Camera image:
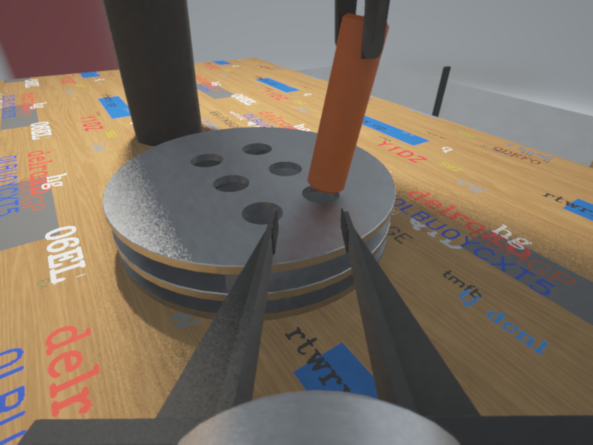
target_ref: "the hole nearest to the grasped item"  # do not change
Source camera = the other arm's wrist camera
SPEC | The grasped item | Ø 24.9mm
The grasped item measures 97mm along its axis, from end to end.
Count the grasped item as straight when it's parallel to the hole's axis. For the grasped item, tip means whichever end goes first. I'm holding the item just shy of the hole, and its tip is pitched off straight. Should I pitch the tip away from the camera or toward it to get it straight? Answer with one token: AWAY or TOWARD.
AWAY
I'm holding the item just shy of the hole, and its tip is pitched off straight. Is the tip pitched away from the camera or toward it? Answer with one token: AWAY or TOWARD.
TOWARD
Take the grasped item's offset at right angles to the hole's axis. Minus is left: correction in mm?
-3 mm
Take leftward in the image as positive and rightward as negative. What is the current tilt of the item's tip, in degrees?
9°
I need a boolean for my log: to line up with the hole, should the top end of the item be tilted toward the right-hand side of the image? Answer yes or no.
no
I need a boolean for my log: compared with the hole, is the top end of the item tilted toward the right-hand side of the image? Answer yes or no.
yes
